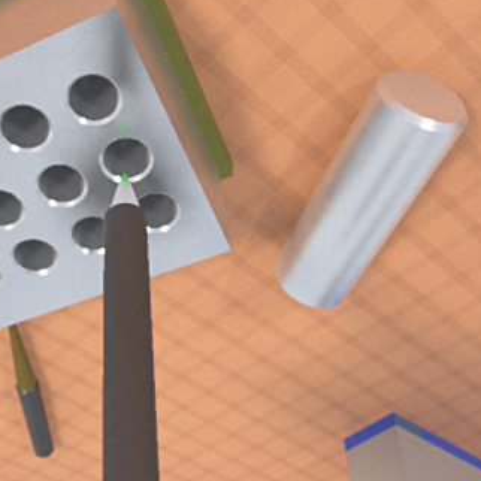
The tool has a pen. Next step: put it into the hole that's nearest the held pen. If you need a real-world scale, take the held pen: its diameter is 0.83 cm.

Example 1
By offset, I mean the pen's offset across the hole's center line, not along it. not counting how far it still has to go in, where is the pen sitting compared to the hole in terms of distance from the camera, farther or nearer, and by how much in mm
nearer, 1.2 mm
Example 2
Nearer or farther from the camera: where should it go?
farther
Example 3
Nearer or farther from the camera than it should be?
nearer
